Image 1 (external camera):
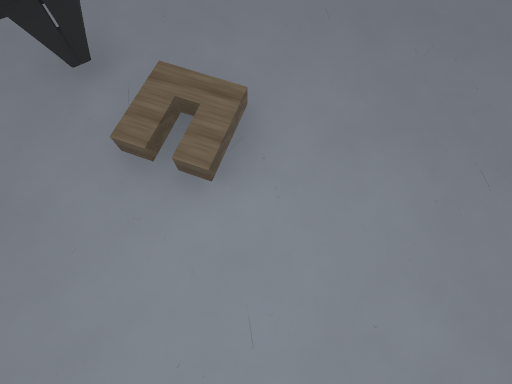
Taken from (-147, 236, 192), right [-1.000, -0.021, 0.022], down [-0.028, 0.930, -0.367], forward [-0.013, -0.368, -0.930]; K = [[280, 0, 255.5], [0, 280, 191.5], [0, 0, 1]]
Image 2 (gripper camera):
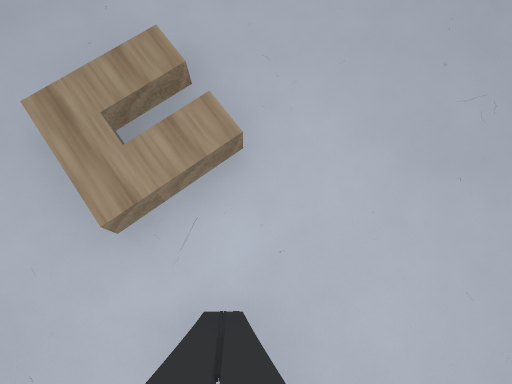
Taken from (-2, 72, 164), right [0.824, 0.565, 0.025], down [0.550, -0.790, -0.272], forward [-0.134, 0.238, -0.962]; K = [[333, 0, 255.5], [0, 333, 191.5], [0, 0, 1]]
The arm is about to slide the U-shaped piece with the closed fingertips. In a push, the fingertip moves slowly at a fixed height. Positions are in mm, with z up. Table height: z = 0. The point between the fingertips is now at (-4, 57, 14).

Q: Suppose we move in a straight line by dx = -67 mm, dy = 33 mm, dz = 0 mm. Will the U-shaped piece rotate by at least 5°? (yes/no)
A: no
